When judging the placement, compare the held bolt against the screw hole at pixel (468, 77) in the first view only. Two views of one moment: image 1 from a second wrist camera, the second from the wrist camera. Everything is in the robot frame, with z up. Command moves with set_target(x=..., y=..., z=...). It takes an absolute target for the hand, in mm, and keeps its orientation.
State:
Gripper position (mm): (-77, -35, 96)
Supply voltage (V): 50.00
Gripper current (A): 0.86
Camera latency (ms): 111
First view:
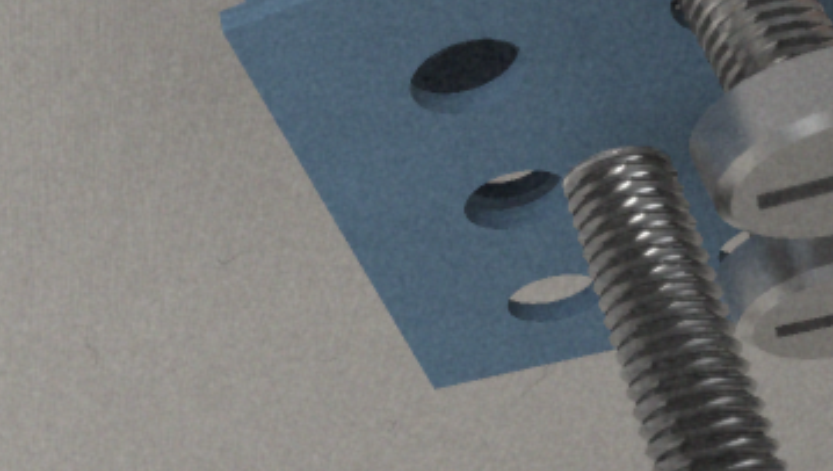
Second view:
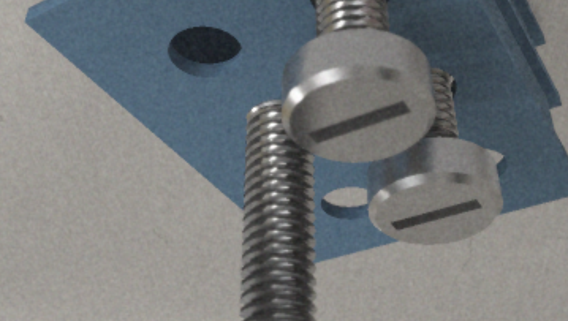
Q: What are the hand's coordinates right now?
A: (-77, -35, 96)
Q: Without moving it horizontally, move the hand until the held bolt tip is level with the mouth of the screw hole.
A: set_target(x=-77, y=-35, z=84)
